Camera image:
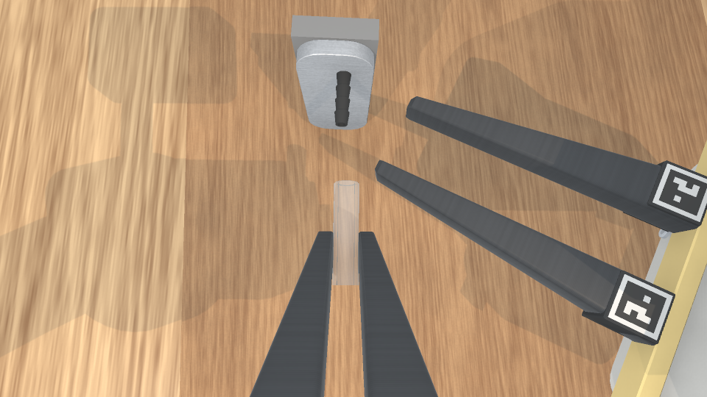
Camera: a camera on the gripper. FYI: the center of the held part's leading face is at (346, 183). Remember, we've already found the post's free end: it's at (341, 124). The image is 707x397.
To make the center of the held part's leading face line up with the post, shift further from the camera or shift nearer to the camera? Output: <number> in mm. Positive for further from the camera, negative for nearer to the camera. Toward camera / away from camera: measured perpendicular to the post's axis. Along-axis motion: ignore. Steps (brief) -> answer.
Leading end at (346, 183), post at (341, 124)
Gap along the axis ≈ 21.5 mm
Pushed straight on, it lands at (349, 127)
Its miss has a component of 2.1 px further from the camera
Scale that way ≈ 1.01 px/mm
Offset = 2.1 / 1.01 = 2.1 mm
Answer: -2.1
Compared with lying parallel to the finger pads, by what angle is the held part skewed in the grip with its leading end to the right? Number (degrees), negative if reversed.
0
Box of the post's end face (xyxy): [335, 122, 347, 126]
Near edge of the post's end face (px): (341, 122)
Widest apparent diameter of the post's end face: 12 px
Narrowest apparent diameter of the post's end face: 4 px
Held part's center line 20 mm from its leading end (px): (345, 237)
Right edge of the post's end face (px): (347, 124)
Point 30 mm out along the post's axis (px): (337, 204)
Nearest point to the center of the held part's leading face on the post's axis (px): (338, 181)
